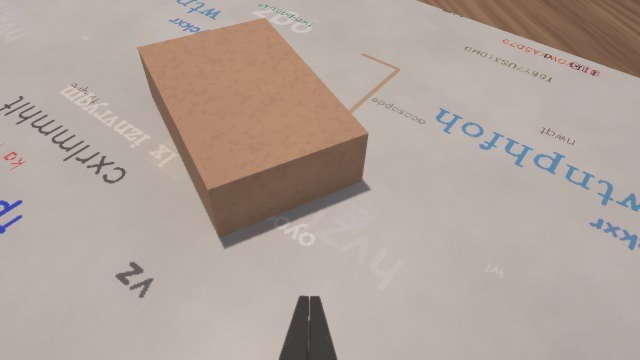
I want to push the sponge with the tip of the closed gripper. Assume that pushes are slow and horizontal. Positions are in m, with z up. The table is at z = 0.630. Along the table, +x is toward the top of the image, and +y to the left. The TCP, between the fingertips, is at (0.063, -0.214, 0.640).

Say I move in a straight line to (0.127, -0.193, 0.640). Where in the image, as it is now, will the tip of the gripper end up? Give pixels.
(260, 157)

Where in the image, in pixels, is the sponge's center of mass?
(245, 111)

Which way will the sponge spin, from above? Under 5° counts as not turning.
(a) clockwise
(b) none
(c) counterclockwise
b

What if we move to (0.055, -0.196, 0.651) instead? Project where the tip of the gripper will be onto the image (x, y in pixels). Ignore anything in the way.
(244, 309)

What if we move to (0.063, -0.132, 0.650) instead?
(32, 282)
